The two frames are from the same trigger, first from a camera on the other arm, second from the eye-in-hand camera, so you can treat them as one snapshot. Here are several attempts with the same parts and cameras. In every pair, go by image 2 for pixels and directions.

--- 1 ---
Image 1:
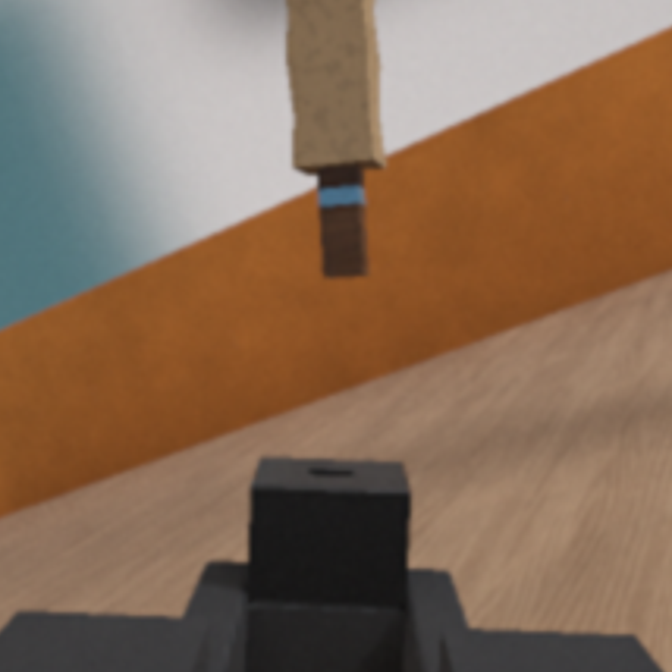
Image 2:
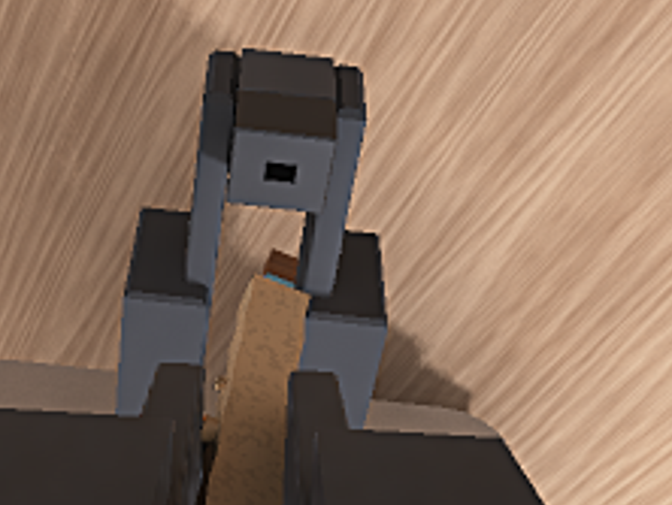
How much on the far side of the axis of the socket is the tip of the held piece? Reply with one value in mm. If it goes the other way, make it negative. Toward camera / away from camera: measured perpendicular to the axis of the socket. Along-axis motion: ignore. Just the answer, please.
1.4
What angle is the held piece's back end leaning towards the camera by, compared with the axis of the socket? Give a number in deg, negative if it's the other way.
8

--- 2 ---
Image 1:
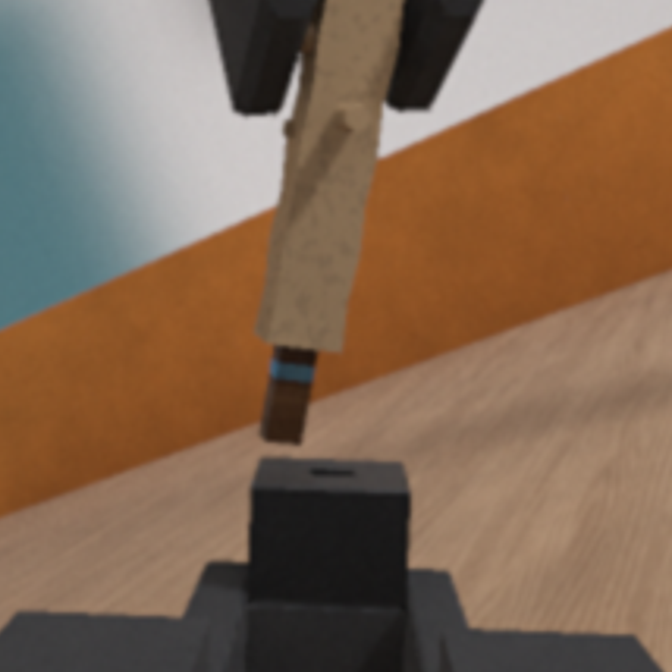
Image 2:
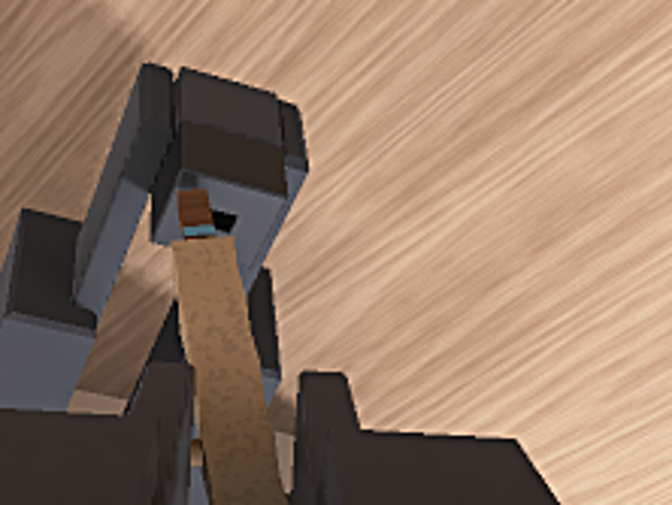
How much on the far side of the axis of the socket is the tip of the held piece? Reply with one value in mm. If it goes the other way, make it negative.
-7.0
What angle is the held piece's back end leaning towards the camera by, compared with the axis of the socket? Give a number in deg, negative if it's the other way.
-5

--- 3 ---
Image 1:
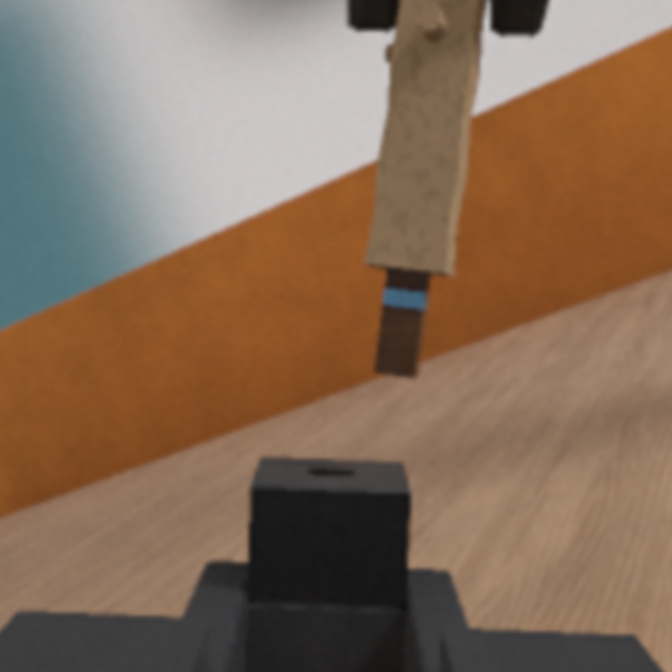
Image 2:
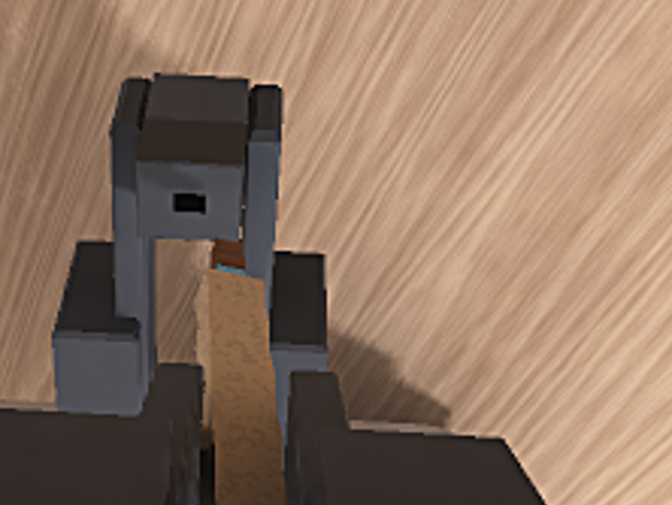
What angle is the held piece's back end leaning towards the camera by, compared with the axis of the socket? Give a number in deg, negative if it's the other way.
6

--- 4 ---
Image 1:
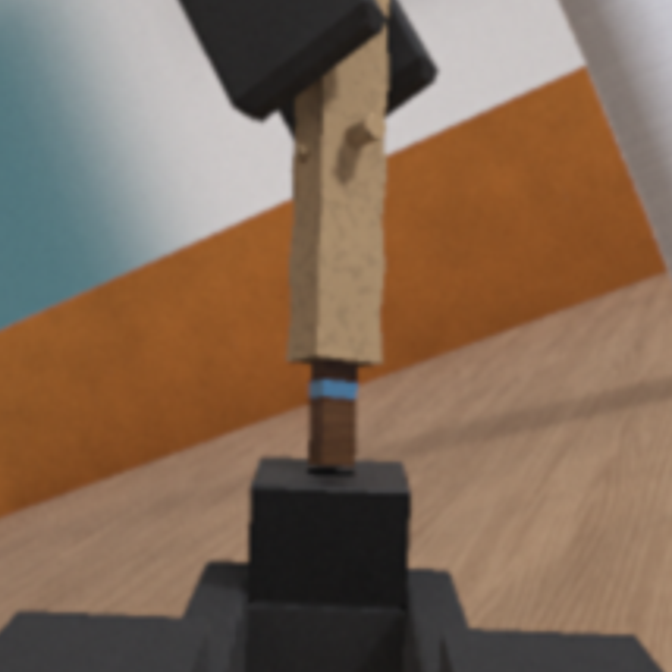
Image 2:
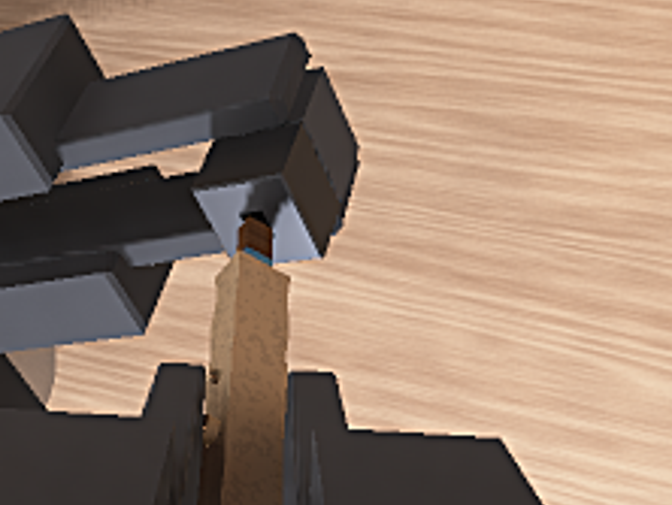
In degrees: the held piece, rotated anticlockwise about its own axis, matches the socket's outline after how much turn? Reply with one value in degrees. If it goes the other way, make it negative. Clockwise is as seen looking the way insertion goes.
-34
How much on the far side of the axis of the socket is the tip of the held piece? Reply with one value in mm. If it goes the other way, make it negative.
0.0
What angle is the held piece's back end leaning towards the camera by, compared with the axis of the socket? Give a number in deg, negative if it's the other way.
10

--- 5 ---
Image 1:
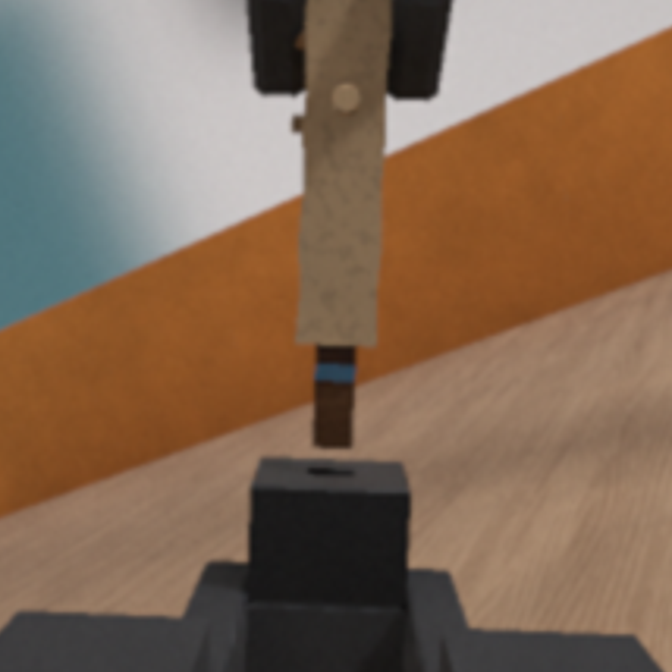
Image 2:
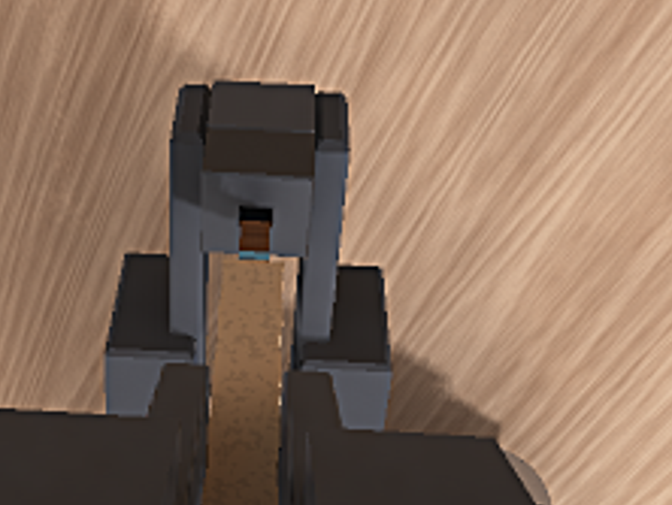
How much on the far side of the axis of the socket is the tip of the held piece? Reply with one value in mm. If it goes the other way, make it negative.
0.0
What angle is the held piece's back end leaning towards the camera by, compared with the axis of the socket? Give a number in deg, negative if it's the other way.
0
